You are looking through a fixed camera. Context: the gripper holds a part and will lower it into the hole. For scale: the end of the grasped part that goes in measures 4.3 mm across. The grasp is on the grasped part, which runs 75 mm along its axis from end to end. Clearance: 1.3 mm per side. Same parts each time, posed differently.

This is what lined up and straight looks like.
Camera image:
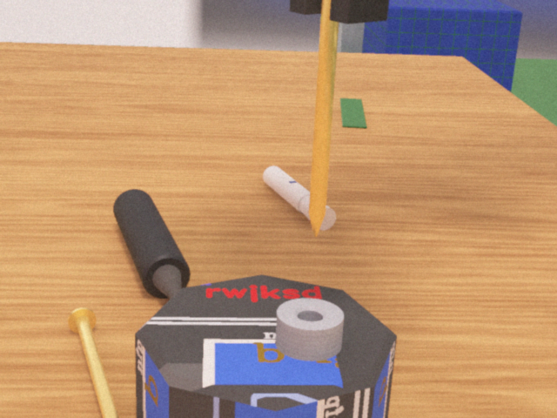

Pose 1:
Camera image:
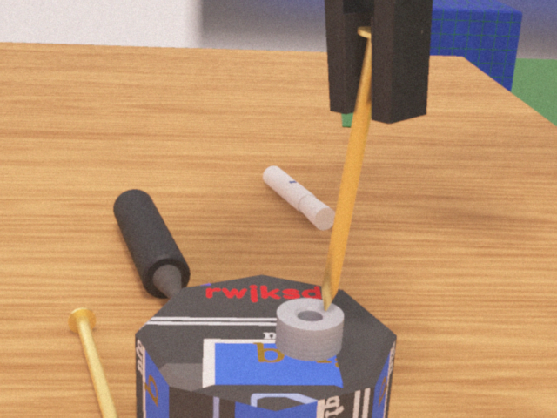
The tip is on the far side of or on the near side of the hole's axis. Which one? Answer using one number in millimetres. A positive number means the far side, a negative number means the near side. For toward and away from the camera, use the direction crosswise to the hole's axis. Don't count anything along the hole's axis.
+1.5

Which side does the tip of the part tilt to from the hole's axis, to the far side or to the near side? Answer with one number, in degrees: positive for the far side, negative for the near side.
+2

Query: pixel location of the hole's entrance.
(310, 313)

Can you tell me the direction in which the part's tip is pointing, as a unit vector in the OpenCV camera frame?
[-0.14, 0.91, 0.39]

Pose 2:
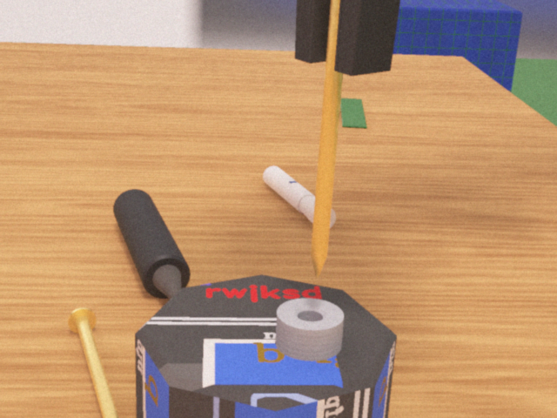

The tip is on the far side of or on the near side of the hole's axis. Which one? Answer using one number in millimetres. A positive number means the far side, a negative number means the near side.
-0.7

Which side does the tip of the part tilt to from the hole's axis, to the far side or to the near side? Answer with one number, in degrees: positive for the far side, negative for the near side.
0

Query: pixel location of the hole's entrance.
(310, 313)

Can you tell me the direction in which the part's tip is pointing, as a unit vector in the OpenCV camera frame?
[-0.06, 0.93, 0.37]

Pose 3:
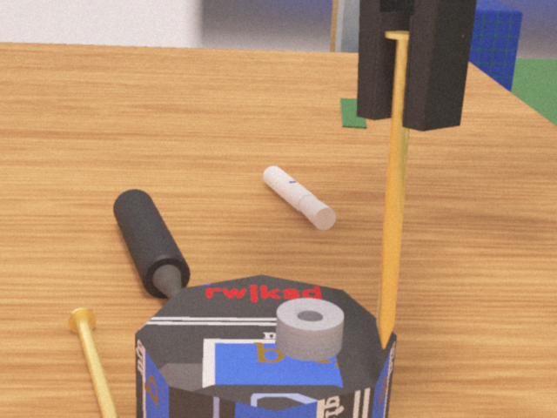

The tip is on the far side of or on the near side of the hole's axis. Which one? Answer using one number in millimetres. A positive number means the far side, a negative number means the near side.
-18.3

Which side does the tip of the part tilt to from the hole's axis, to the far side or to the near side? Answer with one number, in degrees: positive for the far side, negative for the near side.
-4

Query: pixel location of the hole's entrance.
(310, 313)

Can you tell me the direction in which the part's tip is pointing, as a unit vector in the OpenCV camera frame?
[-0.03, 0.96, 0.29]
